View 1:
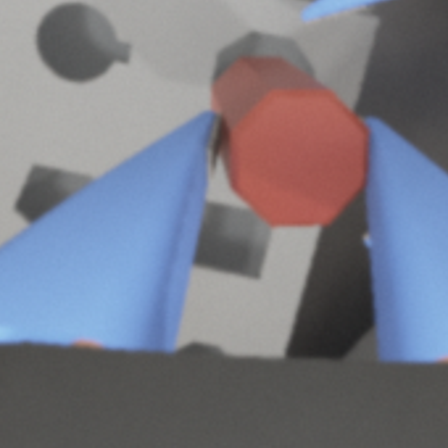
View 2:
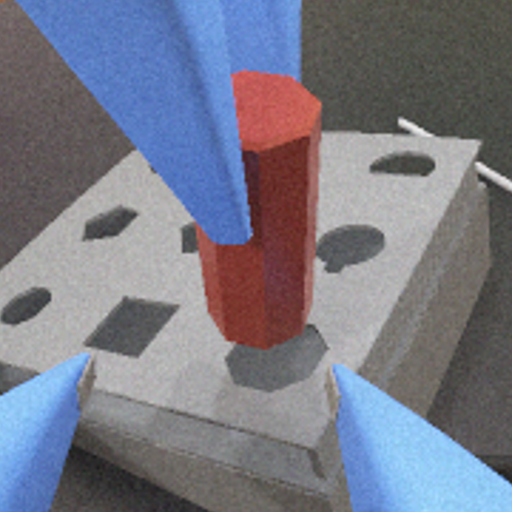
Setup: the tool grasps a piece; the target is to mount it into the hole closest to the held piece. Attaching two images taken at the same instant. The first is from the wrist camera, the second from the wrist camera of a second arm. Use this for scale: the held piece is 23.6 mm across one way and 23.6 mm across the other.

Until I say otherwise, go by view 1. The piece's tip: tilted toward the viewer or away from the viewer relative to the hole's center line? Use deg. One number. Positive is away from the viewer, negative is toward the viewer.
16.6
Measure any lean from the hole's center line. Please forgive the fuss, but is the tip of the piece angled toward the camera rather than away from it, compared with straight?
No
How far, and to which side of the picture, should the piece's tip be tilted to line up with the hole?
7.7° to the right
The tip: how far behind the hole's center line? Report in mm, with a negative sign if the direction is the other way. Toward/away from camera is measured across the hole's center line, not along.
0.4
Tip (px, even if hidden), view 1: (259, 105)
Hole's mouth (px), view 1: (262, 80)
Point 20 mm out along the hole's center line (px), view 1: (258, 113)
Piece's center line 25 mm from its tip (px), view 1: (273, 123)
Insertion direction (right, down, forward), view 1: [-0.03, -0.47, 0.88]
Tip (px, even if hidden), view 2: (260, 310)
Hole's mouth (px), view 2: (275, 353)
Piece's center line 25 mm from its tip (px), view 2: (257, 239)
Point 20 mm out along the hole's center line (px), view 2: (256, 293)
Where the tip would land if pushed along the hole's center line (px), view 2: (274, 353)
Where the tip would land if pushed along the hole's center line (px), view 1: (262, 82)
